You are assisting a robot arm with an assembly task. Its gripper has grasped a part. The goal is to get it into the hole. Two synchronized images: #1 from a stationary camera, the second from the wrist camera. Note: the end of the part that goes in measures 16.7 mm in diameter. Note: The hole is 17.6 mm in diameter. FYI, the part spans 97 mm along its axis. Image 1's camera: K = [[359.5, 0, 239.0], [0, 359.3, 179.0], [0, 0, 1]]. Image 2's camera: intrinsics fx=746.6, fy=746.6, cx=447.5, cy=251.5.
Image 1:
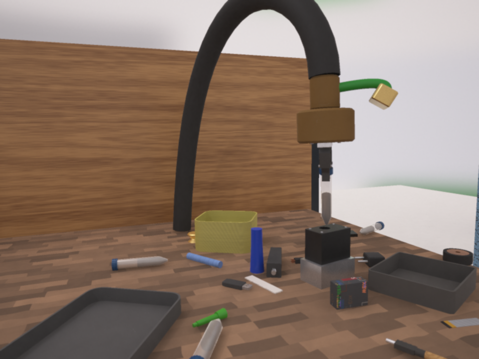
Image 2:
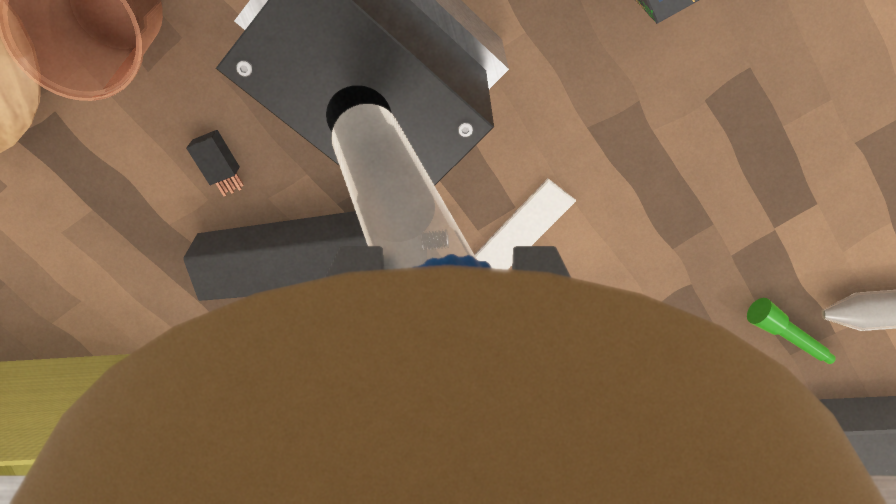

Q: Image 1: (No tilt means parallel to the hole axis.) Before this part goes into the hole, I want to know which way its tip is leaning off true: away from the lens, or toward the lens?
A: Away from the lens
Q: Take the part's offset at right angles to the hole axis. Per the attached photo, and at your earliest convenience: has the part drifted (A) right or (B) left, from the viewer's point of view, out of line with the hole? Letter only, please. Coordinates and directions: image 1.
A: A
